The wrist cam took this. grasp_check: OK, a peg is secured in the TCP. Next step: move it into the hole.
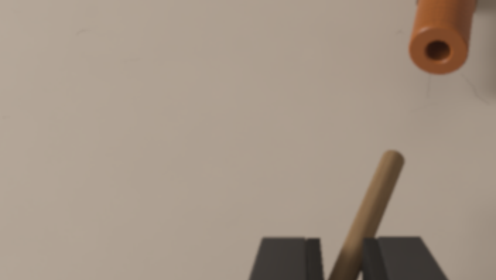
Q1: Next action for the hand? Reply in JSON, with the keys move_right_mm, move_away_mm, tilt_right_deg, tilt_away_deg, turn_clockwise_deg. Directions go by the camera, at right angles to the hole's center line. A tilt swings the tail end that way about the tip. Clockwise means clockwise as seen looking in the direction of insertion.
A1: {"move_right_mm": 5.2, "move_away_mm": 1.9, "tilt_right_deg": 7, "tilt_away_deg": 4, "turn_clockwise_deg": 0}

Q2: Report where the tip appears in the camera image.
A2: [393, 159]

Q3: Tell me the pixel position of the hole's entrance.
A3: [438, 51]

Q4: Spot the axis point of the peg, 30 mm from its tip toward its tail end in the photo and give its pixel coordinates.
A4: [349, 263]

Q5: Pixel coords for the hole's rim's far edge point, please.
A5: [436, 61]

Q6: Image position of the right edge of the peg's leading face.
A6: [404, 162]

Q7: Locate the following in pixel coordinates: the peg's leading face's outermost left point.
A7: [382, 156]

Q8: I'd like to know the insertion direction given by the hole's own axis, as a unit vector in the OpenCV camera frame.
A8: [0.22, -0.69, 0.69]

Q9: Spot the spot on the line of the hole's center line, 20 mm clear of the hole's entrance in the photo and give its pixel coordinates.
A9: [429, 104]

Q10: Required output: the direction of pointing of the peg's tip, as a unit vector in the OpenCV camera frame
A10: [0.34, -0.61, 0.72]

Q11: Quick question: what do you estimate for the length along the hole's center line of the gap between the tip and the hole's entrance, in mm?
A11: 41.3 mm

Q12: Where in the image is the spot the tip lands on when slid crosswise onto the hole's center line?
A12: [417, 170]

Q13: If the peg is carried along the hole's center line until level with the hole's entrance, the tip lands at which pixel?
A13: [417, 41]

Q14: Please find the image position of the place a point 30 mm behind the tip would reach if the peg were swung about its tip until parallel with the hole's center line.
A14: [369, 276]

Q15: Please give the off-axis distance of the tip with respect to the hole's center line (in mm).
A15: 5.5 mm
